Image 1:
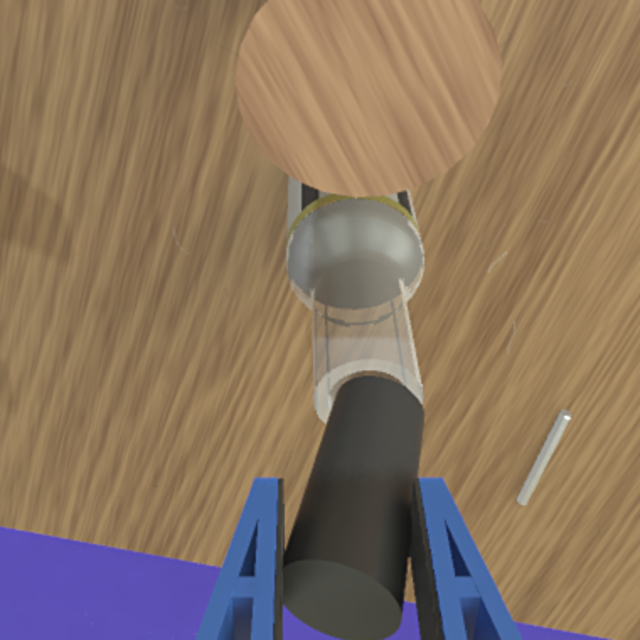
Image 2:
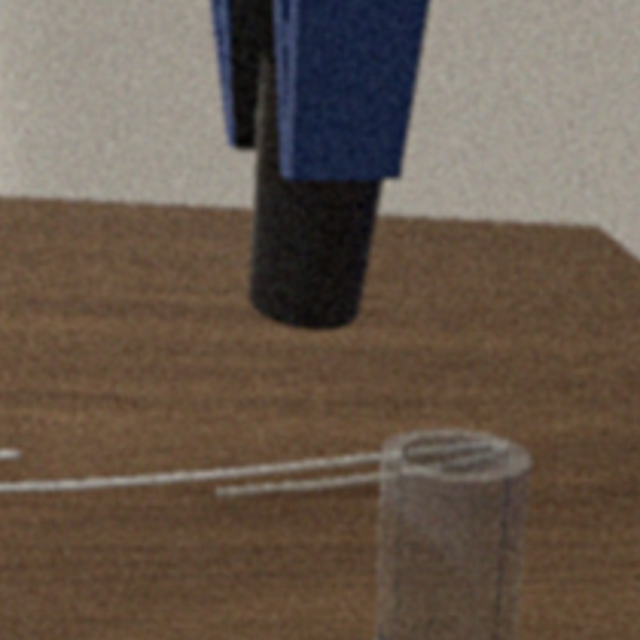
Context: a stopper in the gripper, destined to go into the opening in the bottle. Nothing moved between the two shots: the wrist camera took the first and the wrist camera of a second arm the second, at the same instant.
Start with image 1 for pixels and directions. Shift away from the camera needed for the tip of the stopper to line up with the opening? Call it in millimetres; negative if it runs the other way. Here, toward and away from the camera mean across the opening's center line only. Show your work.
Image 1: leading end at (379, 409), opening at (368, 400)
Image 2: leading end at (304, 302), opening at (456, 454)
Let g be the gap along the axis, d the offset away from image 1's camera, and s the offset to the right in image 1
s ≈ 1.7 mm
In image 1 it looks 1.5 mm out along the axis: 0.74 g + 0.67 d = 1.5
In image 2 it looks -20.7 mm across the axis (right is positive): 0.84 d - 0.54 s = -20.7
Solving: g = 23.3 mm, d = -23.6 mm
Answer: +23.6
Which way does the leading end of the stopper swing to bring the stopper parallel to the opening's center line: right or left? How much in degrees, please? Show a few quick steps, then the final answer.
Leading end at (379, 409)
30 mm back along its center line: (337, 601)
If it were straight, that would be at (401, 607)
The difference has a component of 63.9 px left
At about 8.13 px/mm, that's 63.9 / 8.13 = 7.9 mm
Its back end leans asin(7.9 / 30) = 15° that way, so its leading end points right
Answer: 15 degrees left
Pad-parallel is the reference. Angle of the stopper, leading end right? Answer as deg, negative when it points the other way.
+15
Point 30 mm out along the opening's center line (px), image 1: (382, 544)
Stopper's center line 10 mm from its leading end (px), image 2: (313, 229)
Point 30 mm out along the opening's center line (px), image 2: (468, 244)
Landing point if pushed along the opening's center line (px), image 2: (304, 471)
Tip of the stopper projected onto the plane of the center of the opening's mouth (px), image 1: (367, 308)
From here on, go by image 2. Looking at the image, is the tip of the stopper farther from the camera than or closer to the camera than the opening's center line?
Closer
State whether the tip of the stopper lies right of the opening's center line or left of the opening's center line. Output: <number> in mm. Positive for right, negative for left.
-21.4
